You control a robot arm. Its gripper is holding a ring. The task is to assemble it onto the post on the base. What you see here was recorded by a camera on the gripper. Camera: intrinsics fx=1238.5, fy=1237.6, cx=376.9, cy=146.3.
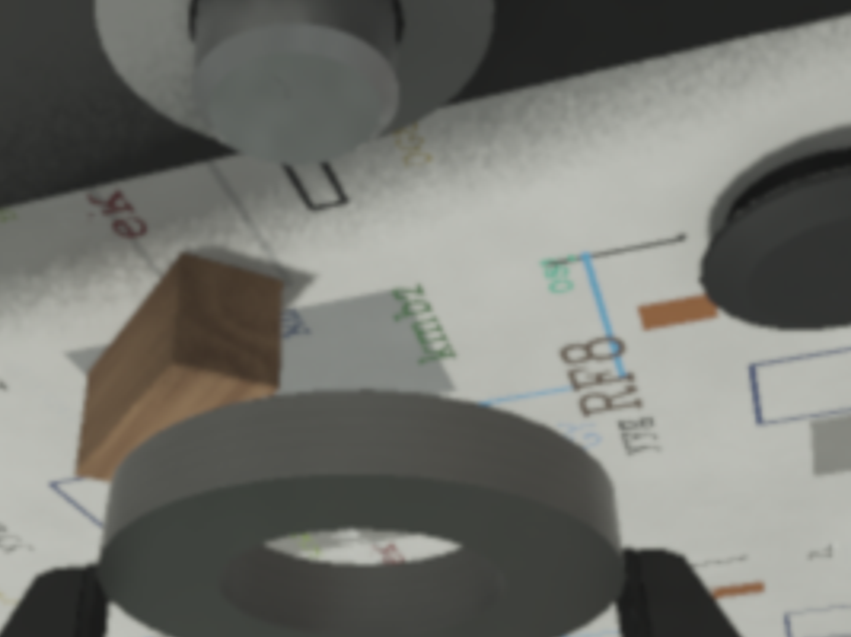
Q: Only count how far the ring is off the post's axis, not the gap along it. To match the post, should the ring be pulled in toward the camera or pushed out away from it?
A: Pulled in

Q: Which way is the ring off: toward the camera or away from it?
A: Away from the camera, 6 mm.

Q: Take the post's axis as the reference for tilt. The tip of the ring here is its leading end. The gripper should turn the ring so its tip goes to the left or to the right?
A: So the tip goes to the left.

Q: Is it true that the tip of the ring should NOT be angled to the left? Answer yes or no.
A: no

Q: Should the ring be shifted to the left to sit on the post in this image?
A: Yes
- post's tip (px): (295,111)
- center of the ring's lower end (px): (362,510)
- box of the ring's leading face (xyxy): [109, 388, 615, 600]
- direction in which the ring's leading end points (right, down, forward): [0.01, -0.77, 0.64]
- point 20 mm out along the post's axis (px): (293,273)
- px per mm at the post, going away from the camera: 6.3
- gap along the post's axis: 41 mm
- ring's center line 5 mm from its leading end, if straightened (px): (363,567)
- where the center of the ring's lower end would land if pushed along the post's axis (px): (353,147)
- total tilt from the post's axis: 2°
